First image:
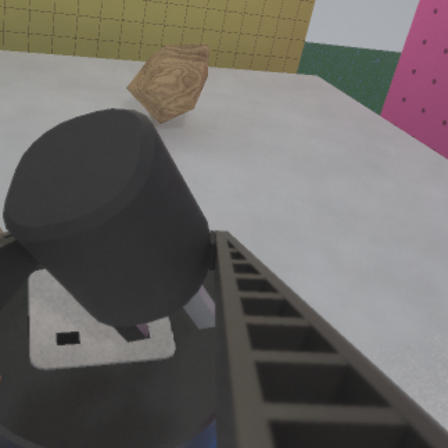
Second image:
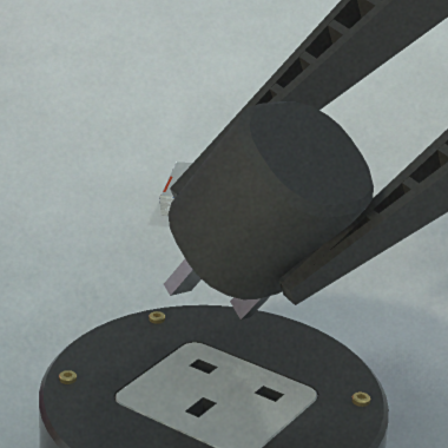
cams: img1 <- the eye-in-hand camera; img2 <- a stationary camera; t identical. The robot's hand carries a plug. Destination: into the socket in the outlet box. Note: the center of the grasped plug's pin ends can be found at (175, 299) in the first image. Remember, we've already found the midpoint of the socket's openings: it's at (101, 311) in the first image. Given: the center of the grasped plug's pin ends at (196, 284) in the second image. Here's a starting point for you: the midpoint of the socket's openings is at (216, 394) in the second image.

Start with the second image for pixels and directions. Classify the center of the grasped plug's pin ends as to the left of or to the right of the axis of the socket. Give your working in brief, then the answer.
Tip at (196, 284), socket at (216, 394)
Gap along the axis ≈ 22.0 mm
Pushed straight in, it lands at (193, 350)
Its miss has a component of 24.2 px to the left
Scale that way ≈ 3.56 px/mm
Offset = 24.2 / 3.56 = 6.8 mm
Answer: Left

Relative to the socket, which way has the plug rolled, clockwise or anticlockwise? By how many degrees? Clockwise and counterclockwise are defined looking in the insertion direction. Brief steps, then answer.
Across its tip, its midline runs from (172, 243) to (220, 325)
Matched to the socket, that would run from (163, 247) to (229, 321)
So it's rolled about 15° clockwise
Answer: 15° clockwise

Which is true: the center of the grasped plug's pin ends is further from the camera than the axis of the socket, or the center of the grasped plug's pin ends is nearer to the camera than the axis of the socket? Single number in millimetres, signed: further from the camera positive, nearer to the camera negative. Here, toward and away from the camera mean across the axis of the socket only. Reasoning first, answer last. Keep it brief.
The second image: tip at (196, 284), socket at (216, 394)
The first image: tip at (175, 299), socket at (101, 311)
Let g be the gap along the axis, d the offset away from the second image's camera, and s the offset to the right in the second image
s ≈ -6.8 mm
In the second image it looks 30.5 mm out along the axis: 0.83 g + 0.56 d + 0.01 s = 30.5
In the first image it looks 6.4 mm out along the axis: 0.63 g - 0.52 d - 0.57 s = 6.4
Solving: g = 22.1 mm, d = 21.9 mm
Answer: +21.9

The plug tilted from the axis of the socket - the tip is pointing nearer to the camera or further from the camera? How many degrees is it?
20° further
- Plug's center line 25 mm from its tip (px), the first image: (140, 252)
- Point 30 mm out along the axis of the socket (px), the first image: (113, 246)
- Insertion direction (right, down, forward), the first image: [-0.25, 0.78, 0.58]
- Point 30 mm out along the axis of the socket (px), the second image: (220, 299)
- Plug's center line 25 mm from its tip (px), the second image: (241, 232)
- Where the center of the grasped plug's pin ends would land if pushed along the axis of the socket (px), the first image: (162, 344)
